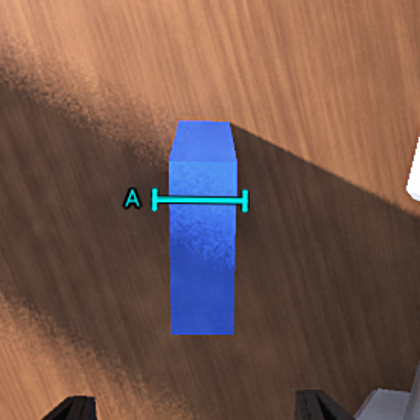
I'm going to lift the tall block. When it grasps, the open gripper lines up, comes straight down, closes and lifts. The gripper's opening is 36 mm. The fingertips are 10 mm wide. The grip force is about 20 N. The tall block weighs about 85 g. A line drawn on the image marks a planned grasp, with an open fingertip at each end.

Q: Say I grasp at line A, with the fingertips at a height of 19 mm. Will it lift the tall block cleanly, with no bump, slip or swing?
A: Yes.
